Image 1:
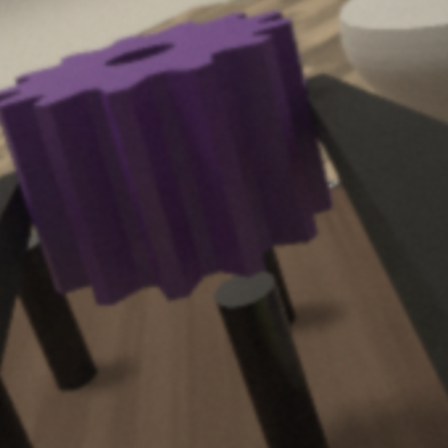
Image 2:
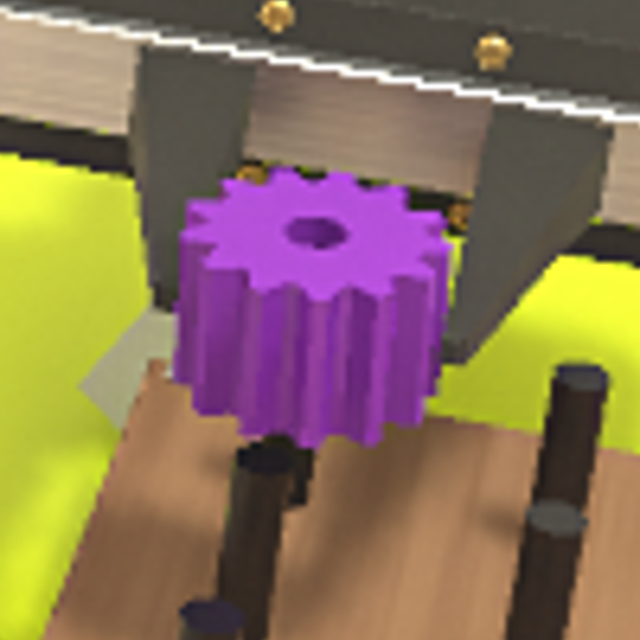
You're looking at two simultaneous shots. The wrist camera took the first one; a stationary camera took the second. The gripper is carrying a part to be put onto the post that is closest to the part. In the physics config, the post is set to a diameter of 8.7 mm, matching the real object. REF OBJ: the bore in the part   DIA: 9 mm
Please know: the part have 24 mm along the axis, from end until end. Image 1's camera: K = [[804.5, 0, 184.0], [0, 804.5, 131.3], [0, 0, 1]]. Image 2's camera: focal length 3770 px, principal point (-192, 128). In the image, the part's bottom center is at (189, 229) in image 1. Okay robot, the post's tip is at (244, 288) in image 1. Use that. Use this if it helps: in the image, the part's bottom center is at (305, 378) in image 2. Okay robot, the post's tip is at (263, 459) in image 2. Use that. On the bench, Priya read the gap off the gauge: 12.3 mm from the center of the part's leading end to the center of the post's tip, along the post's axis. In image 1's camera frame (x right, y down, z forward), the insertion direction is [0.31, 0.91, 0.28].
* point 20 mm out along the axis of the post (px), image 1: (199, 157)
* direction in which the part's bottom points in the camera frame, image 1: [0.25, 0.93, 0.26]
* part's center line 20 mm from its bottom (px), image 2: (314, 255)
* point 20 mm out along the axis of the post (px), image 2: (280, 338)
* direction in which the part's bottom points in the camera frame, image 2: [0.00, 0.88, 0.47]
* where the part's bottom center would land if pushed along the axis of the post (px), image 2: (294, 451)
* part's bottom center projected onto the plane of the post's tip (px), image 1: (217, 309)
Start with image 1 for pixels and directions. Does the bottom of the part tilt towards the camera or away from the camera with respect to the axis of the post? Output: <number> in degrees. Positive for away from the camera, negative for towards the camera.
-1.3
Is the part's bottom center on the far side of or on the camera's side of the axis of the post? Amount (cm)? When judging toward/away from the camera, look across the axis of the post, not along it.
camera's side, 0.32 cm
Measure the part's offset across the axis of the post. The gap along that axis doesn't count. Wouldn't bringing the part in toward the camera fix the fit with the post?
No
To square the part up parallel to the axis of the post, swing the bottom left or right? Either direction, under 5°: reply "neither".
neither
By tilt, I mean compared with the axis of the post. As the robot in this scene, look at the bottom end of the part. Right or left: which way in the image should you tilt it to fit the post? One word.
right
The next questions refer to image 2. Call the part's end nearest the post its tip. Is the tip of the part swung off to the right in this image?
Yes.
